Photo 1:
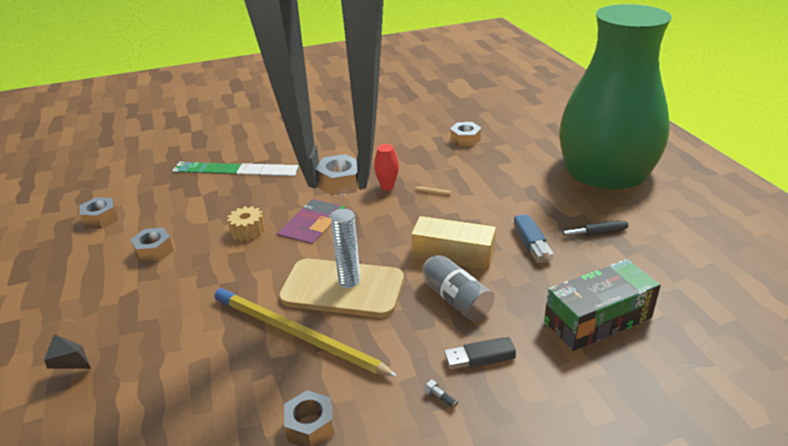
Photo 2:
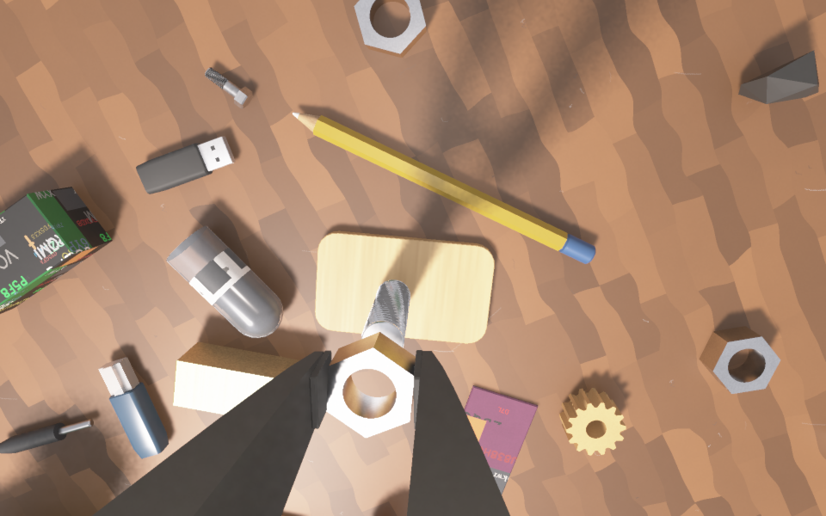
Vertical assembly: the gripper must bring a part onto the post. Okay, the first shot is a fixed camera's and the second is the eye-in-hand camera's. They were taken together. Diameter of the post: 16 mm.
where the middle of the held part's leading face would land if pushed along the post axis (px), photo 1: [342, 213]
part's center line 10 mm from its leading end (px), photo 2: [371, 388]
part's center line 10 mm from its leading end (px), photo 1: [339, 170]
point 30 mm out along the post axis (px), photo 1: [338, 175]
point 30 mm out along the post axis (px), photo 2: [373, 378]
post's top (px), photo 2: [382, 341]
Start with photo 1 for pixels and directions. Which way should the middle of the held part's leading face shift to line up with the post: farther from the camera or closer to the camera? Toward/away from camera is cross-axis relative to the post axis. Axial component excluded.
closer
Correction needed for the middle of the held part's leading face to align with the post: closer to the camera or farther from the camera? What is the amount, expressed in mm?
2.2 mm closer
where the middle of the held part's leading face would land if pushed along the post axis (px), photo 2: [382, 347]
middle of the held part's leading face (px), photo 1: [339, 184]
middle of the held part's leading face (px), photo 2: [376, 374]
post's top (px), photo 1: [342, 215]
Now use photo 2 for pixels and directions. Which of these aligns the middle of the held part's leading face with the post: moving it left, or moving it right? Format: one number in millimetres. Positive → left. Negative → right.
+0.7
